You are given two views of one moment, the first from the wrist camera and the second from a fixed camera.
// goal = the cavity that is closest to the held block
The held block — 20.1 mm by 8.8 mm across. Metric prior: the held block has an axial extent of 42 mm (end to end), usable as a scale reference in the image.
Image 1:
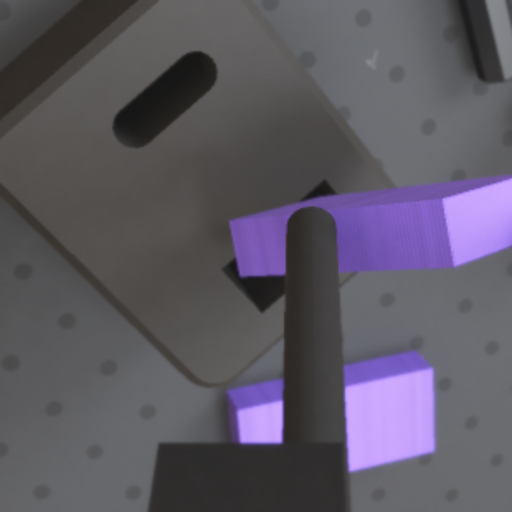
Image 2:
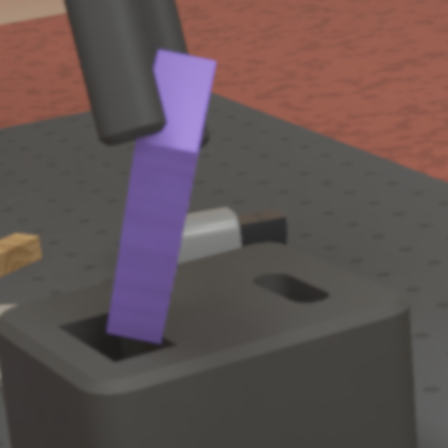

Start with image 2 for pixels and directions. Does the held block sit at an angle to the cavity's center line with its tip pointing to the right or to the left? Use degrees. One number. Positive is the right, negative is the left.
-11
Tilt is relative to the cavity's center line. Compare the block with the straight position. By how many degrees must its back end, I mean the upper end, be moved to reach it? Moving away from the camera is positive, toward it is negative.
+31°
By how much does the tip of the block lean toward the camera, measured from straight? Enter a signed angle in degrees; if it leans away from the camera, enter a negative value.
-31°
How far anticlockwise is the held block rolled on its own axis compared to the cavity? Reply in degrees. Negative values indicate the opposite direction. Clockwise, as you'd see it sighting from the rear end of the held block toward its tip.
-36
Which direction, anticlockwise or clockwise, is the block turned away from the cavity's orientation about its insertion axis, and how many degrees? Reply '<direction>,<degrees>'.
clockwise,36
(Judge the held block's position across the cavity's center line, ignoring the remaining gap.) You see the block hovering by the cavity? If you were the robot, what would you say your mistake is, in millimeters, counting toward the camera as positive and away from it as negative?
-2.6 mm
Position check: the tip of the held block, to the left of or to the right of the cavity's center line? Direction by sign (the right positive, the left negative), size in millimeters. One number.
+5.4
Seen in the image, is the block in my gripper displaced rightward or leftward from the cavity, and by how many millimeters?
Rightward, 5.4 mm
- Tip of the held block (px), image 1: (281, 235)
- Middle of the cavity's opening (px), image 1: (293, 247)
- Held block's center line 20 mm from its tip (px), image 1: (373, 227)
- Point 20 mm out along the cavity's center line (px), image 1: (333, 292)
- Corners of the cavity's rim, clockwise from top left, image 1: (221, 269), (324, 179), (362, 225), (262, 313)
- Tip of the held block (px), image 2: (143, 293)
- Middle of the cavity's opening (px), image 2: (115, 335)
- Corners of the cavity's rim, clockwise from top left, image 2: (56, 326), (116, 310), (177, 345), (114, 362)
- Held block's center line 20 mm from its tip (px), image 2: (158, 206)
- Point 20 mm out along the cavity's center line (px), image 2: (101, 217)
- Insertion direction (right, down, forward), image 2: [0.11, 0.92, 0.37]
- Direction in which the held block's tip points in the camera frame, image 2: [-0.12, 0.62, 0.78]
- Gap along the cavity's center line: 5.8 mm
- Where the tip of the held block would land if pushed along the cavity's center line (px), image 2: (147, 326)
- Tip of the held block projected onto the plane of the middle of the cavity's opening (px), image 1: (270, 223)
